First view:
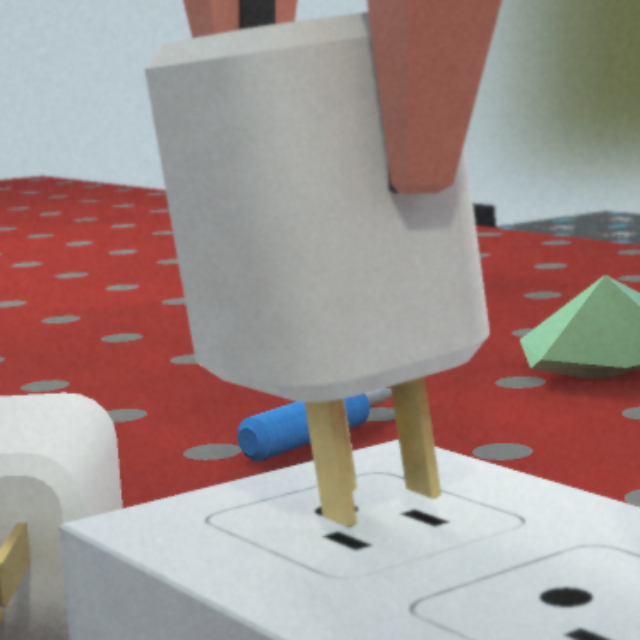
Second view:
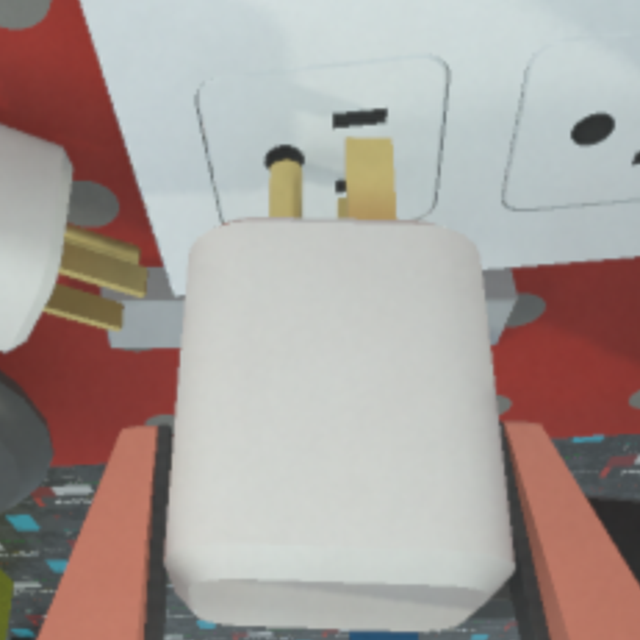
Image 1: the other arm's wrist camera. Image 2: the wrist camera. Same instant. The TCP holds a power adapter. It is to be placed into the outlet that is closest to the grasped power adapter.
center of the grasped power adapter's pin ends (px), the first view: [362, 500]
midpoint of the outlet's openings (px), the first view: [362, 520]
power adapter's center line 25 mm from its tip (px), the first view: [334, 315]
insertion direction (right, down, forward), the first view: [0.04, 0.98, 0.20]
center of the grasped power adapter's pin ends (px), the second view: [327, 169]
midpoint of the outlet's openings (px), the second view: [324, 156]
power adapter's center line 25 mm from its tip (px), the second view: [328, 320]
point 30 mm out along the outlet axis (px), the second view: [339, 325]
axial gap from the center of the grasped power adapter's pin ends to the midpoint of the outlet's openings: 2.7 mm
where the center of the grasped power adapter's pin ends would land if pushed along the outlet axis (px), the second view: [326, 156]
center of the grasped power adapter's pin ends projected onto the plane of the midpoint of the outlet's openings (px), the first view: [363, 520]

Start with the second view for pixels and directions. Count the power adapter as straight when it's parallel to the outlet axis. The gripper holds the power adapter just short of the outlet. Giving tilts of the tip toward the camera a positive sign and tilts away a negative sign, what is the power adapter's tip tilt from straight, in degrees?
+5°

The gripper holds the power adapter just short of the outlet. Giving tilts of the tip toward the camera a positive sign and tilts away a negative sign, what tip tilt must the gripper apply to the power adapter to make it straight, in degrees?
-5°

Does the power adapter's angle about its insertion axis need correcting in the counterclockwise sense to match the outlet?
Yes.

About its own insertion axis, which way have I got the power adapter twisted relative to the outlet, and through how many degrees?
Clockwise, through 6 degrees.

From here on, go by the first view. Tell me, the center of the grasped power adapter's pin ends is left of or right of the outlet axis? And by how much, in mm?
0.1 mm right

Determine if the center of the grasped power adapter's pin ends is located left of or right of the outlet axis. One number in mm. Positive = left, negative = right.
-0.1
